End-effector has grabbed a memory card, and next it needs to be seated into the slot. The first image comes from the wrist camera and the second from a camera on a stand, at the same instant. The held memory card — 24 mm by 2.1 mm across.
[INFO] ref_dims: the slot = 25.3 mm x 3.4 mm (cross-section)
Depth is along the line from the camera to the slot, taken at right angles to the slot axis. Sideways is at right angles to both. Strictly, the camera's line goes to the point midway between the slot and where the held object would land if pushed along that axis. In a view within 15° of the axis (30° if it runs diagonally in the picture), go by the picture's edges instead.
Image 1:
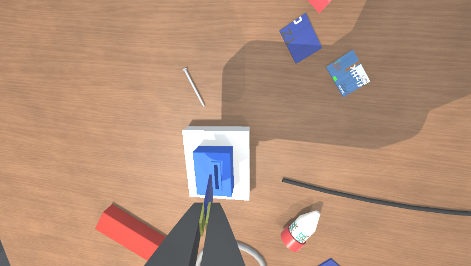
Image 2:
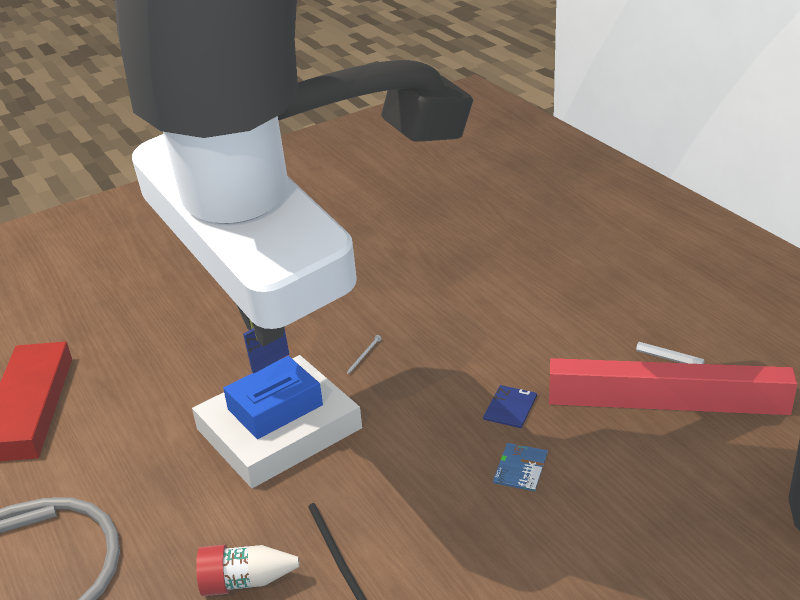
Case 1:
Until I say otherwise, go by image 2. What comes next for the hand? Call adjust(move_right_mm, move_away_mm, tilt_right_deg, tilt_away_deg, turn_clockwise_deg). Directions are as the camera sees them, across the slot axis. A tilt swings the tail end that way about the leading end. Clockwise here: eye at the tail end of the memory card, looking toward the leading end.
adjust(-1.1, -0.9, 1, 10, -2)
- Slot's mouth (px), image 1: (216, 177)
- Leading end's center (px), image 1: (211, 186)
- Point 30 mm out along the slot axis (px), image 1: (207, 197)
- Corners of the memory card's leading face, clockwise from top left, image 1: (209, 174), (211, 174), (213, 197), (210, 197)
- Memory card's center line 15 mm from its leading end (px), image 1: (209, 198)
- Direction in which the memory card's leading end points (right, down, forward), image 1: [-0.01, -0.37, 0.93]
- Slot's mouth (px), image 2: (272, 387)
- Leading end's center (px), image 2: (270, 363)
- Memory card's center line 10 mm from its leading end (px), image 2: (268, 351)
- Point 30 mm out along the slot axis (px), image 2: (265, 346)
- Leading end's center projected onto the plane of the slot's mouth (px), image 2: (274, 385)
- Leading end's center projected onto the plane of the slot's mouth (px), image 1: (216, 175)
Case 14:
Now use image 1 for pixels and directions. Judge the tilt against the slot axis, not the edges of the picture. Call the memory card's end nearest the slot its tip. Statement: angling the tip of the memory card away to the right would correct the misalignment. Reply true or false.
true
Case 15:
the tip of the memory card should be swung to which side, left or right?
right
